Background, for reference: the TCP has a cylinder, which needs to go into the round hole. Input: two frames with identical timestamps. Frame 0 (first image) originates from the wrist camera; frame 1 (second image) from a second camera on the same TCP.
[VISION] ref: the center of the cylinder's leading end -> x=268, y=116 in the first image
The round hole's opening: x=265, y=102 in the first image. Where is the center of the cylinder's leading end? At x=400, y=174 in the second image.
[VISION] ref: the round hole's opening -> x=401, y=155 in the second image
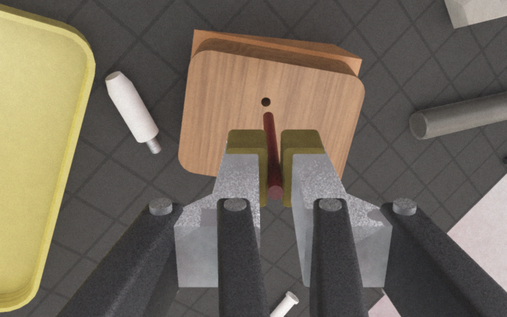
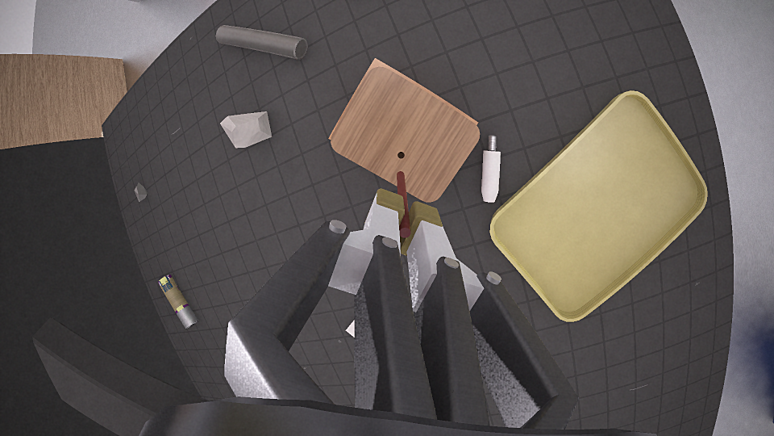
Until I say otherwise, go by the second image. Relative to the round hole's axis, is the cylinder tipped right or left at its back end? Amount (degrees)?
0.6° left
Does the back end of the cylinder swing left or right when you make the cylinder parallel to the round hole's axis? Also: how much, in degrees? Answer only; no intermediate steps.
0.6° right
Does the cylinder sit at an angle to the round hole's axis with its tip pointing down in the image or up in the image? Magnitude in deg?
1.5° up
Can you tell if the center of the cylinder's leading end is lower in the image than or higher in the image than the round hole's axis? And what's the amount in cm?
0.3 cm lower
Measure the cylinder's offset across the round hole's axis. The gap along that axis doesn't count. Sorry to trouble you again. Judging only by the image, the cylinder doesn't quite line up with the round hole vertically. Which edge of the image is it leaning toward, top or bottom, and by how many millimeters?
Bottom, 3 mm
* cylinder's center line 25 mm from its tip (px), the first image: x=270, y=139
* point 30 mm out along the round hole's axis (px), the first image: x=267, y=125
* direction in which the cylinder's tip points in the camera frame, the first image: [0.00, -0.39, 0.92]
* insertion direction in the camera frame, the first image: [0.00, -0.41, 0.91]
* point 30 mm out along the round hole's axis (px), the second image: x=403, y=168
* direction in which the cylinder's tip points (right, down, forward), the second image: [0.01, -0.44, 0.90]
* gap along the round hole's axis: 3.1 cm
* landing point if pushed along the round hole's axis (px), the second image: x=398, y=160
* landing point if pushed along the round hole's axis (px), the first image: x=266, y=94
